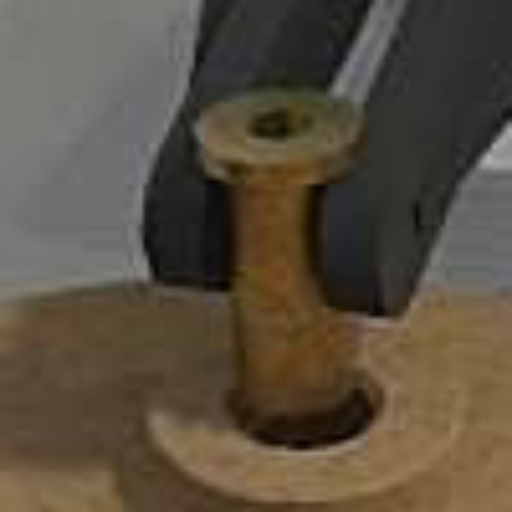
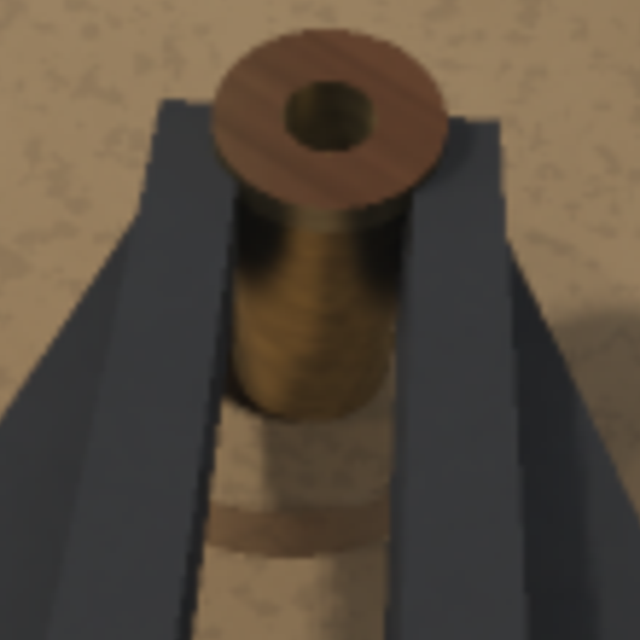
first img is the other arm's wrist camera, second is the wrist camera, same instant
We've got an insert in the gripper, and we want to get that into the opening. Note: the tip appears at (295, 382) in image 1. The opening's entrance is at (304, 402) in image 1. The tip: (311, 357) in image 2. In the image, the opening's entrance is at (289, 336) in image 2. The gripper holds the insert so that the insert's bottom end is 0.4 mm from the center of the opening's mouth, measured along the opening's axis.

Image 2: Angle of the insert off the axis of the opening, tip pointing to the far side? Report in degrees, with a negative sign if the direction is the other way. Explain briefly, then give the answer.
If it were straight, the insert would be seen about 35° from end-on
It's seen about 35° from end-on
Its back end leans 35 - 35 = 0°
So: 0
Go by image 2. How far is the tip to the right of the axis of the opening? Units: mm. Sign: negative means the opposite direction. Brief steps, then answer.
Tip at (311, 357), opening at (289, 336)
Gap along the axis ≈ 0.4 mm
Pushed straight in, it lands at (311, 361)
Its miss has a component of 23.3 px right
Scale that way ≈ 16.88 px/mm
Offset = 23.3 / 16.88 = 1.4 mm
So: 1.4
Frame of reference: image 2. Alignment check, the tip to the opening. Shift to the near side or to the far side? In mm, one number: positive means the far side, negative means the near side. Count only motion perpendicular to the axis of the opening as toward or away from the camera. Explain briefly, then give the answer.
Image 2: tip at (311, 357), opening at (289, 336)
Image 1: tip at (295, 382), opening at (304, 402)
Let g be the gap along the axis, d the offset away from image 2's camera, and s the offset to the right in image 2
s ≈ 1.4 mm
In image 2 it looks -1.2 mm out along the axis: 0.58 g + 0.82 d - 0.01 s = -1.2
In image 1 it looks 1.6 mm out along the axis: 0.83 g - 0.52 d + 0.2 s = 1.6
Solving: g = 0.5 mm, d = -1.8 mm
So: 1.8
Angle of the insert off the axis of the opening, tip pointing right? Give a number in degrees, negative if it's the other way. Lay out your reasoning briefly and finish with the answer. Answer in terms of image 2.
Tip at (311, 357)
20 mm back along its center line: (327, 145)
If it were straight, that would be at (327, 145)
The difference has a component of 0.0 px left
At about 18.77 px/mm, that's 0.0 / 18.77 = 0.0 mm
Its back end leans asin(0.0 / 20) = 0° that way
So: 0
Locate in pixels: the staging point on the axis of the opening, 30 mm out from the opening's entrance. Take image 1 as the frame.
(283, 47)
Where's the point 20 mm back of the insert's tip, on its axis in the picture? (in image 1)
(281, 154)
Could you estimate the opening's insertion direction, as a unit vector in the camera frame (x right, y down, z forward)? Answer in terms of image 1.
[0.07, 0.90, 0.42]
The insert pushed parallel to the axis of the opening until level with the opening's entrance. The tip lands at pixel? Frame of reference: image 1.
(295, 387)
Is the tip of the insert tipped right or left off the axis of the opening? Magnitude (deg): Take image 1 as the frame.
0°
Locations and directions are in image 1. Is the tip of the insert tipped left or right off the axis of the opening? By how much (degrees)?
0°
